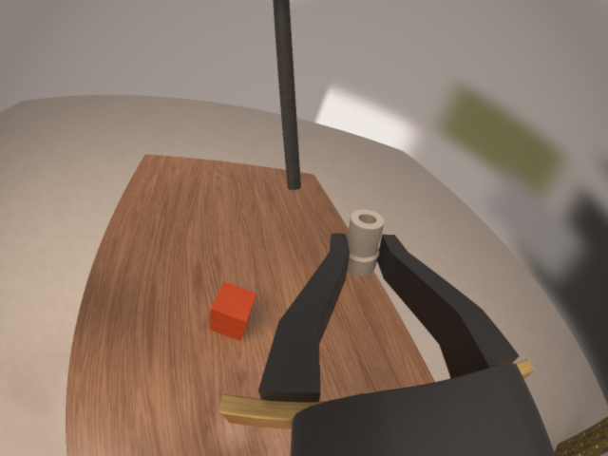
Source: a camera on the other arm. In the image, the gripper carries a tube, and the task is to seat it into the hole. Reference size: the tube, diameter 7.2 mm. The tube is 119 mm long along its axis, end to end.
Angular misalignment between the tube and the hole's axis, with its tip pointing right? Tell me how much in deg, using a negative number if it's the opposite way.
+4

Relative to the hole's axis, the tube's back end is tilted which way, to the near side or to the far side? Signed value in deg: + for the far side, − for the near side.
0

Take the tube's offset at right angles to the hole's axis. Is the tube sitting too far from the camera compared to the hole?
Yes

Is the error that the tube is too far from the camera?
Yes

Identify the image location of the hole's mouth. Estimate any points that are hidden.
[367, 218]

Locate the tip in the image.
[294, 187]

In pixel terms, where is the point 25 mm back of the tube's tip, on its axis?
[290, 141]

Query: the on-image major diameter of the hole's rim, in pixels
18

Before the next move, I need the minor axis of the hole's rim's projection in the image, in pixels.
9

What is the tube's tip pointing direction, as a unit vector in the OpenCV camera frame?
[0.05, 0.82, 0.57]

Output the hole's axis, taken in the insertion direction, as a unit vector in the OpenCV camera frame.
[-0.02, 0.81, 0.59]

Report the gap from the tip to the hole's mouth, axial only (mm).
7.1

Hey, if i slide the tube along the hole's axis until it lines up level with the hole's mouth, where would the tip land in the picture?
[294, 198]

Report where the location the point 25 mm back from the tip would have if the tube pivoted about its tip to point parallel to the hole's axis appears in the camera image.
[294, 141]
